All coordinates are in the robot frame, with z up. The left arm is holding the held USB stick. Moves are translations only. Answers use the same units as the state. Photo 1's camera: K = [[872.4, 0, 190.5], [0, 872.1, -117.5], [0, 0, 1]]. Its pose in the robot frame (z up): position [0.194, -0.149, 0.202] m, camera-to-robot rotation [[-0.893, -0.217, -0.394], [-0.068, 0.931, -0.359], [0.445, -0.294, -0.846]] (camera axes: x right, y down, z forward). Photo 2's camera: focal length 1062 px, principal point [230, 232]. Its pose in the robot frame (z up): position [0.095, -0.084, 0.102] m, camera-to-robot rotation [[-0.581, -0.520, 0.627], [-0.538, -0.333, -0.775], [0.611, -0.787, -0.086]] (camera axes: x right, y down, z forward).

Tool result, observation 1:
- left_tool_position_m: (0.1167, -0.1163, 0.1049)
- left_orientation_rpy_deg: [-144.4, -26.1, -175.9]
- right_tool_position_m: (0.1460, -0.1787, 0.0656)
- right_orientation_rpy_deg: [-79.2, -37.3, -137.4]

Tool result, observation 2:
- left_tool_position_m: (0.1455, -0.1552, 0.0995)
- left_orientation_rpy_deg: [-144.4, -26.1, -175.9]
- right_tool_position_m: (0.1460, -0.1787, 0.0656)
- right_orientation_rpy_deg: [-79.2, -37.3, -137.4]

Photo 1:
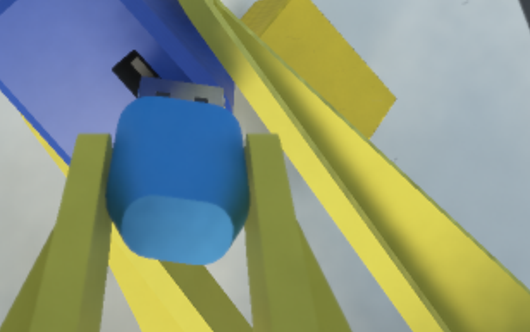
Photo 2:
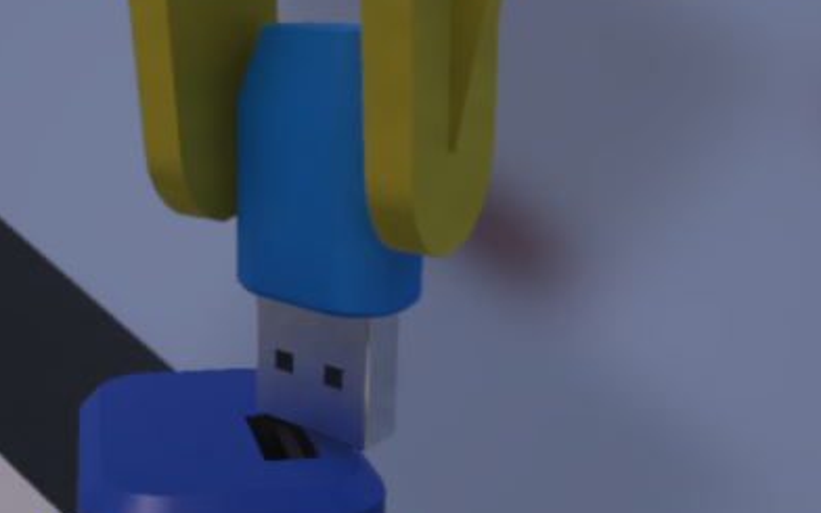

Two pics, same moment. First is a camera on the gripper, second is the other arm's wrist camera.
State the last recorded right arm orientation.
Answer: [-79.2, -37.3, -137.4]
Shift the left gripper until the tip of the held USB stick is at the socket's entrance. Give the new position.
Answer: (0.1486, -0.1560, 0.0957)
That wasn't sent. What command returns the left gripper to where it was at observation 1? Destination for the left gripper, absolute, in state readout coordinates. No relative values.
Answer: (0.1167, -0.1163, 0.1049)
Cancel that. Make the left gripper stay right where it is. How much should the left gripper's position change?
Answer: (0.0000, 0.0000, 0.0000)
